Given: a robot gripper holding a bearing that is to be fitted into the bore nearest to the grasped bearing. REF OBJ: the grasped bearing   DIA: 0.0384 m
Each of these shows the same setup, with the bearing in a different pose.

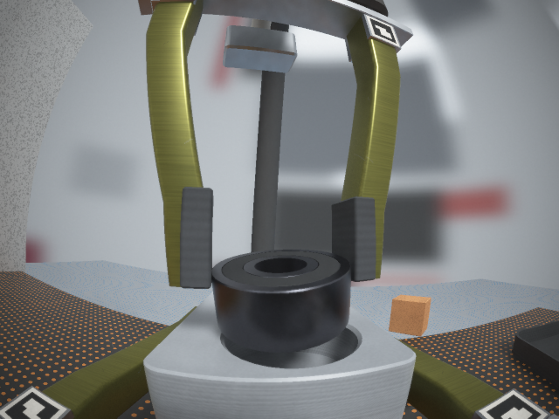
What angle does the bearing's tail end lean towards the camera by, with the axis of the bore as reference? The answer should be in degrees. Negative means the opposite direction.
11

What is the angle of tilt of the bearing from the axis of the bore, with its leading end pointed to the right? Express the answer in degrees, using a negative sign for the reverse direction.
3

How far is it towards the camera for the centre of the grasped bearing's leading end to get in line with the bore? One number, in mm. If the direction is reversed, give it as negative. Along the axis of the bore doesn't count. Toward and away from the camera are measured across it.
1
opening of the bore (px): [291, 334]
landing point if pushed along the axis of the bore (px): [282, 333]
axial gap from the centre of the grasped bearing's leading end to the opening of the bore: 6 mm

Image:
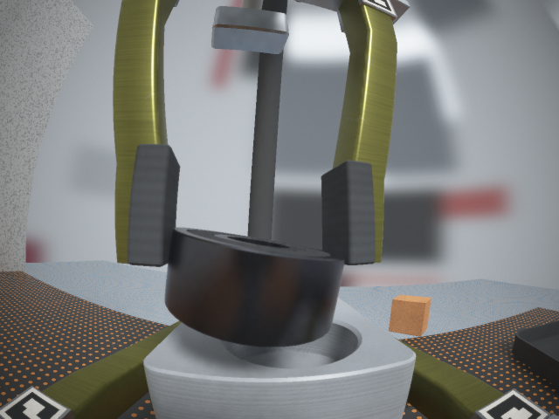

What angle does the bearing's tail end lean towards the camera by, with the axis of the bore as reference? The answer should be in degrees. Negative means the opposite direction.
3

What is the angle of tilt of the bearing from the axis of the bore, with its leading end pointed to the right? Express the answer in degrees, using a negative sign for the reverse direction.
-9

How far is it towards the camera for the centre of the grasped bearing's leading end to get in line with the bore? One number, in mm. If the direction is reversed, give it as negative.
-14
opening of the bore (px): [291, 334]
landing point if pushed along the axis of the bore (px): [249, 354]
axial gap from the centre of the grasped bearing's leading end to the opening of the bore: 13 mm

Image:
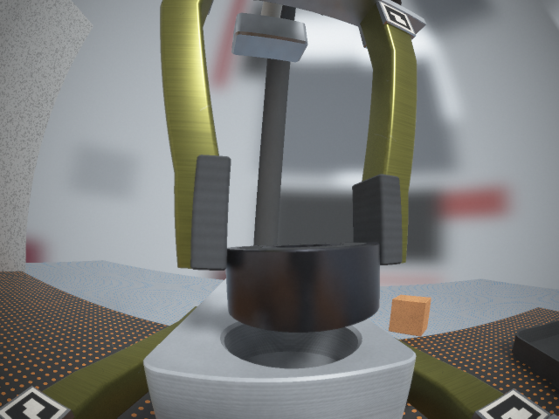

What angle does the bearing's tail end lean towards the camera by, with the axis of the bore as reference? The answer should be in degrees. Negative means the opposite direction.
1

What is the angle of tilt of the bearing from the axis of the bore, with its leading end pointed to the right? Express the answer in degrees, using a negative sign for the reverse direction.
2

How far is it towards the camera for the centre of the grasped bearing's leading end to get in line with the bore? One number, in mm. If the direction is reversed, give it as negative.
-7
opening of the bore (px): [291, 334]
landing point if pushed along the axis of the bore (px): [302, 344]
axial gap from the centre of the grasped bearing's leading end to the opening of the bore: 12 mm

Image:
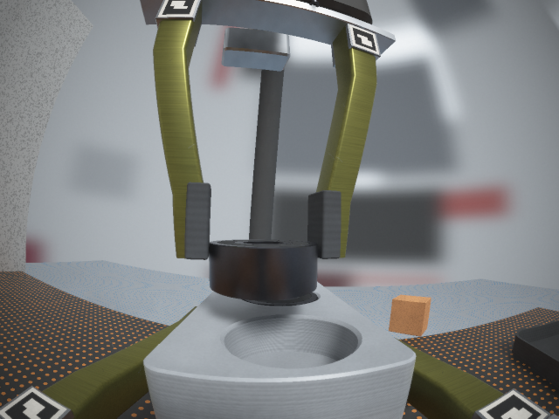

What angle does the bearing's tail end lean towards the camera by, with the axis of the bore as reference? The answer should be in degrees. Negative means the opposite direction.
3

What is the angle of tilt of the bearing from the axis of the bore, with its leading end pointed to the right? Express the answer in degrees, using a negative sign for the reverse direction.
0

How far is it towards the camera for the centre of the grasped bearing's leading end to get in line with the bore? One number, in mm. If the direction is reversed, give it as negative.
18
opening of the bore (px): [291, 334]
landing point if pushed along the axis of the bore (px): [263, 316]
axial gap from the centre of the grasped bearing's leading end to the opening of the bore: 12 mm

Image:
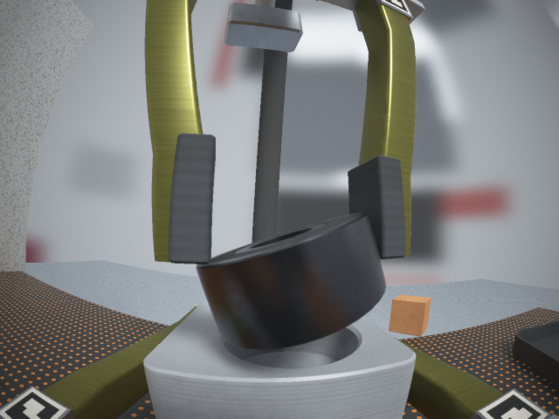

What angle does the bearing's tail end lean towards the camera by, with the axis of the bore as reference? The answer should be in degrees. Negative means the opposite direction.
6

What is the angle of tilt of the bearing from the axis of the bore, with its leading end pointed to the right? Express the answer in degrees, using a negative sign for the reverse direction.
17

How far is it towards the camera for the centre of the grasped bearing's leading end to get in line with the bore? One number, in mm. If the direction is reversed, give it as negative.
-15
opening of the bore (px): [291, 334]
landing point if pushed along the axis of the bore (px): [300, 356]
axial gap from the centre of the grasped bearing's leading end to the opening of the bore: 14 mm
